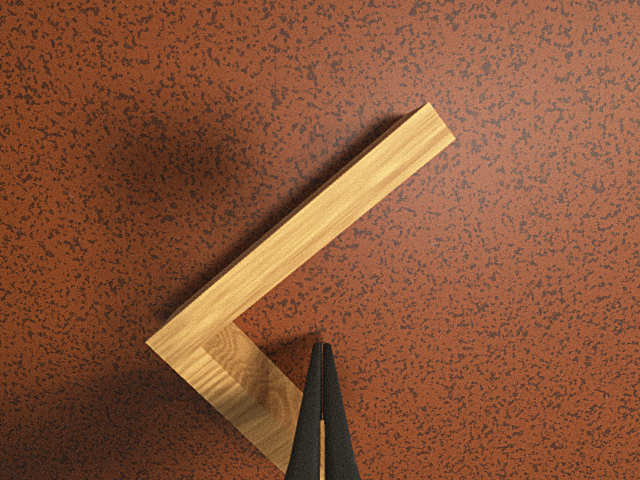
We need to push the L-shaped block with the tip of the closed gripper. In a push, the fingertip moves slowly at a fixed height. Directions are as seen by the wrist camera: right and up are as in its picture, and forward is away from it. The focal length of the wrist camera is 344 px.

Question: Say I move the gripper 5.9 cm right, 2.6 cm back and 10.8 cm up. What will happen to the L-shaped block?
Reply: It slides along with almost no turn.

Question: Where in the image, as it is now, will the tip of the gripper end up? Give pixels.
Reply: (468, 99)

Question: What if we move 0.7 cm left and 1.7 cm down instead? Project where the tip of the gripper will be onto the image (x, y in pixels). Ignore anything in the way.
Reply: (307, 382)
